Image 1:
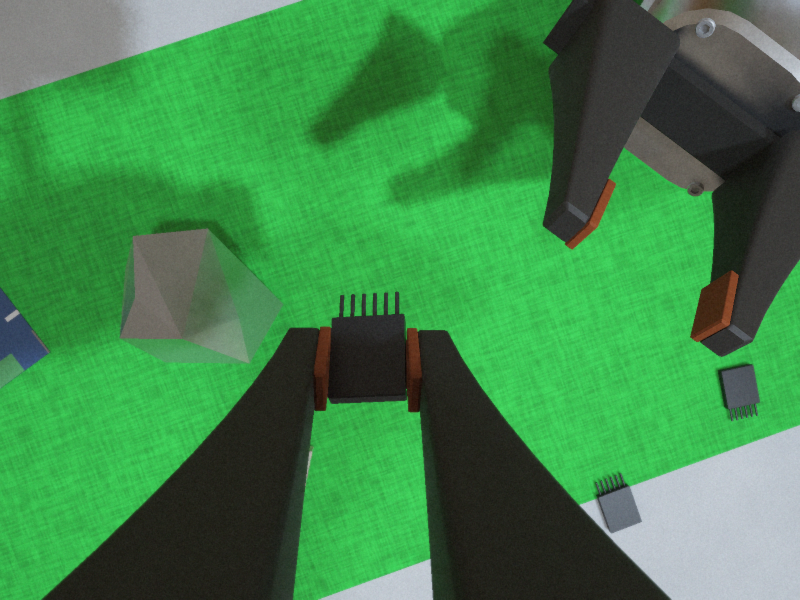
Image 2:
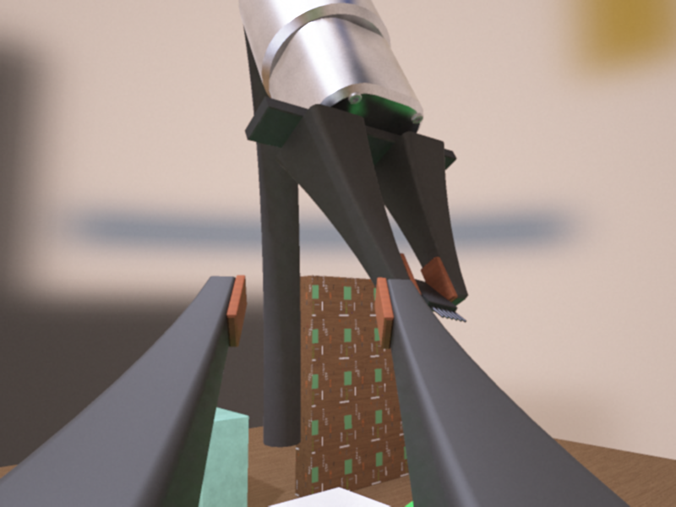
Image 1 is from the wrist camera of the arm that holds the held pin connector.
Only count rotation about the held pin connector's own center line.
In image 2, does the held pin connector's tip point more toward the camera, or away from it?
Toward
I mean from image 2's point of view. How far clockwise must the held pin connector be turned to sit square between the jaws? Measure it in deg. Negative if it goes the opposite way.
-8.5
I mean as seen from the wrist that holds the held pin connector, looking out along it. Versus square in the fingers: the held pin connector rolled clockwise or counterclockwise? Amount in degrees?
Counterclockwise, 8.5°
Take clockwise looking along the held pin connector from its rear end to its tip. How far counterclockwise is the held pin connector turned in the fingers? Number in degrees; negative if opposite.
8.5
